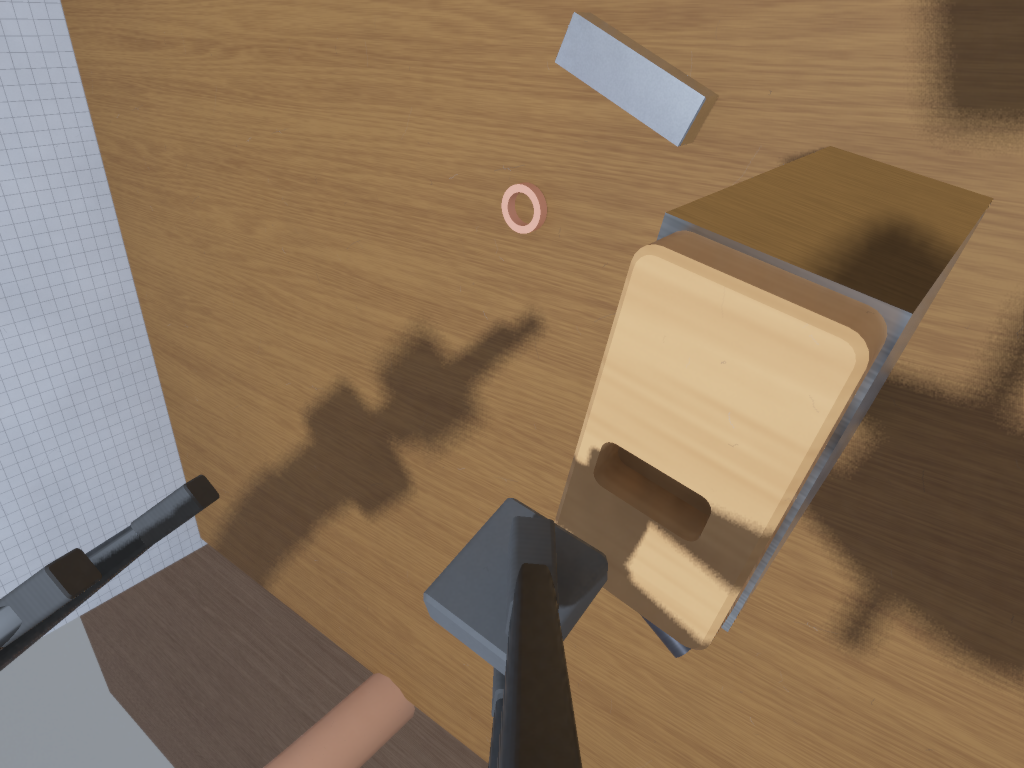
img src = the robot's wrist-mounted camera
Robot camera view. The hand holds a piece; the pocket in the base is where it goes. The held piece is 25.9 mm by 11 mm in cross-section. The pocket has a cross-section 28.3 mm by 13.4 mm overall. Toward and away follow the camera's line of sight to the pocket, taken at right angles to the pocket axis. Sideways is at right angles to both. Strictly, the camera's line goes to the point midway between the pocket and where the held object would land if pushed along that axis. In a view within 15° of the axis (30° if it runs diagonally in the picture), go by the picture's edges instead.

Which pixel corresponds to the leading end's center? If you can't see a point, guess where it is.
[558, 535]
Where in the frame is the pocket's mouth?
[649, 491]
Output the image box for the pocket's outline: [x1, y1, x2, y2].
[590, 437, 715, 546]
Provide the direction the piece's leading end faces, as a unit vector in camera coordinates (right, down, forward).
[0.61, -0.61, 0.49]
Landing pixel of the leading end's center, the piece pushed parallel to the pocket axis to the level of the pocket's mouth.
[612, 486]
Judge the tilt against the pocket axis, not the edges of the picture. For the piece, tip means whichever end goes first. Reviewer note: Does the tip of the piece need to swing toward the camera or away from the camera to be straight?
The tip needs to swing 17° away from the camera.
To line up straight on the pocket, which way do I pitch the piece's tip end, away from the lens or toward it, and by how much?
Away from the lens, 17°
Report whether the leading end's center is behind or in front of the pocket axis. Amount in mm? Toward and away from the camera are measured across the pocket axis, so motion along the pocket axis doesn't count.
7.2 mm behind
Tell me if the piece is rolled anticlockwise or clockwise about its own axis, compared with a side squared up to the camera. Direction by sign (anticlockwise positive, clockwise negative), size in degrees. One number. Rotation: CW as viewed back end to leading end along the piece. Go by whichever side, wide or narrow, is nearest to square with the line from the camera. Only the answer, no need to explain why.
20
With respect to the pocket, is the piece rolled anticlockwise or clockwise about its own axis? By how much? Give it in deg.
4° anticlockwise
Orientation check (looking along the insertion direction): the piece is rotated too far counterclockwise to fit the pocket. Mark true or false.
True
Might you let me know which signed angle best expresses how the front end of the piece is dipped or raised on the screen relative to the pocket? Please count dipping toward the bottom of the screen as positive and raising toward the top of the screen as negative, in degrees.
-8°
